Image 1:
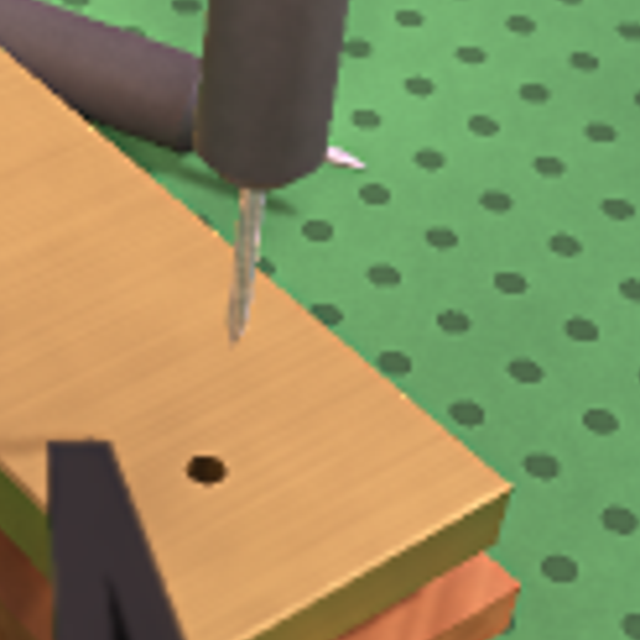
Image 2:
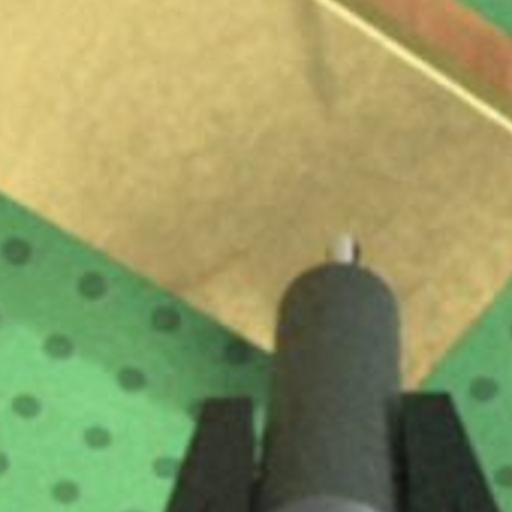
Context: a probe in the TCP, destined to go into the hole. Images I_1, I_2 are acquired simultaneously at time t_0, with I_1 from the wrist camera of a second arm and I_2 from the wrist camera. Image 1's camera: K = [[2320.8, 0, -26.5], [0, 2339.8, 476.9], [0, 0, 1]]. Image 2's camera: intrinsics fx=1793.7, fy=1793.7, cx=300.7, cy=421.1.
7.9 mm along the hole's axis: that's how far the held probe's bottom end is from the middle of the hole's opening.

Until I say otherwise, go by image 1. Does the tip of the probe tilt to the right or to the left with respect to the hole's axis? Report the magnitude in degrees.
1° right

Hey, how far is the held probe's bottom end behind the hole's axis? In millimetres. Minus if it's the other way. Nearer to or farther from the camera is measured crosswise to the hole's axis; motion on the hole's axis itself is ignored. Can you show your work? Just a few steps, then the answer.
Image 1: tip at (233, 347), hole at (205, 469)
Image 2: tip at (342, 233), hole at (343, 254)
Let g be the gap along the axis, d the offset away from image 1's camera, and s the offset to the right in image 1
s ≈ 0.6 mm
In image 1 it looks 10.2 mm out along the axis: 0.7 g + 0.71 d = 10.2
In image 2 it looks -2.0 mm out along the axis: 0.48 g - 0.87 d - 0.08 s = -2.0
Solving: g = 7.9 mm, d = 6.6 mm
Answer: 6.6

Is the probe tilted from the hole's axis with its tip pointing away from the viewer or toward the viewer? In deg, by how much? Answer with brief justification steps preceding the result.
If it were straight, the probe would be seen about 47° from end-on
It's seen about 54° from end-on
Its rear end leans 54 - 47 = 7° away from the viewer, so its tip points toward the viewer
Answer: 7° toward
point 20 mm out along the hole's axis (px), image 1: (235, 287)
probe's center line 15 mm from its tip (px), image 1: (253, 191)
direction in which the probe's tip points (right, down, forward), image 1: [-0.03, 0.77, 0.64]
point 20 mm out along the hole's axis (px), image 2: (348, 362)
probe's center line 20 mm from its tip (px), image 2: (338, 323)
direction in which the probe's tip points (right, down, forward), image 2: [0.04, -0.47, 0.88]
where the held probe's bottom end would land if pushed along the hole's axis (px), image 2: (340, 194)
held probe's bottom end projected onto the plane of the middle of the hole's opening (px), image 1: (222, 416)
